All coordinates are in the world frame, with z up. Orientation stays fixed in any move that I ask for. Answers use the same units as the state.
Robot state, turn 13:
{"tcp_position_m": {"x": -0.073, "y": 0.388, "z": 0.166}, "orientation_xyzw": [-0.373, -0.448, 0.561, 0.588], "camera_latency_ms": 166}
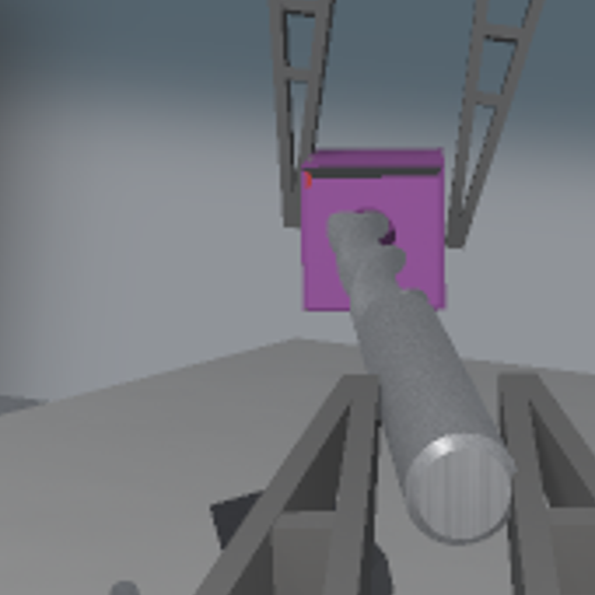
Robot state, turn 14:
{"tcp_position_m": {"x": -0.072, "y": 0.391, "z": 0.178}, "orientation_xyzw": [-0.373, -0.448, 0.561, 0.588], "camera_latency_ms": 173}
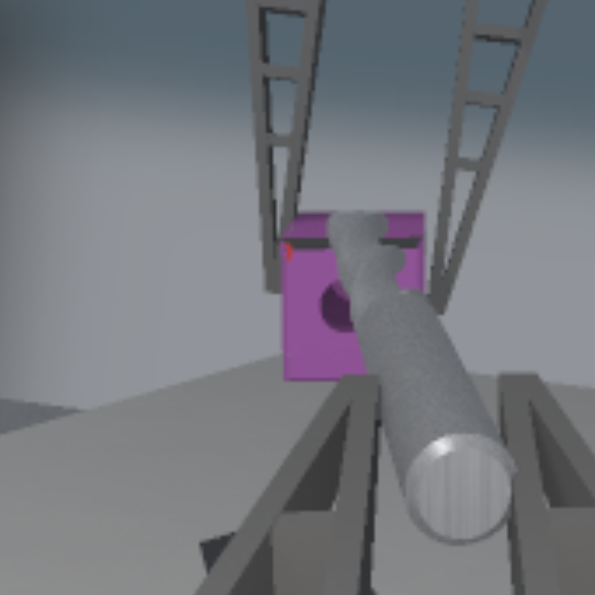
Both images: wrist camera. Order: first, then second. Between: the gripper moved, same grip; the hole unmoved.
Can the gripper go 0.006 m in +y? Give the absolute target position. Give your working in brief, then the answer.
Now at {"x": -0.072, "y": 0.391, "z": 0.178}
Move by {"x": 0.000, "y": 0.006, "z": 0.000}
x: -0.072 + 0.000 = -0.072
y: 0.391 + 0.006 = 0.397
z: 0.178 + 0.000 = 0.178
Answer: {"x": -0.072, "y": 0.397, "z": 0.178}

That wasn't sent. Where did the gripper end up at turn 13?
{"x": -0.073, "y": 0.388, "z": 0.166}
